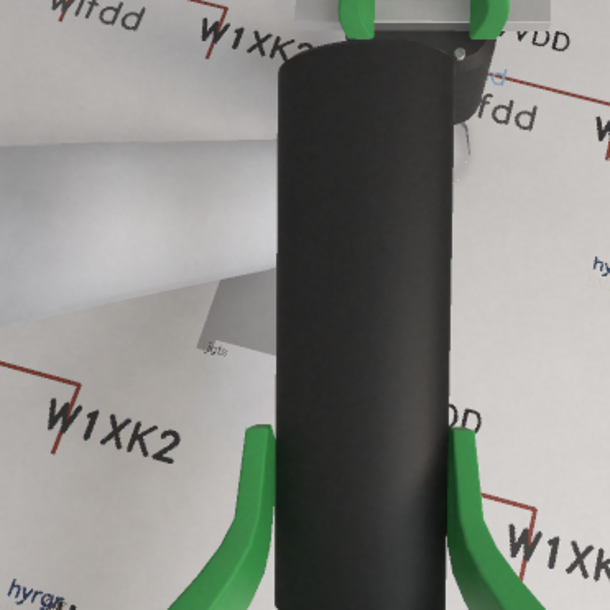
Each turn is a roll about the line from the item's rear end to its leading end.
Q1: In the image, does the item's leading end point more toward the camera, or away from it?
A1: Away
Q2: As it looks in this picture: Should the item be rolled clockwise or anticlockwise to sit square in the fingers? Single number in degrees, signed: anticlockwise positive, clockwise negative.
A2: -12
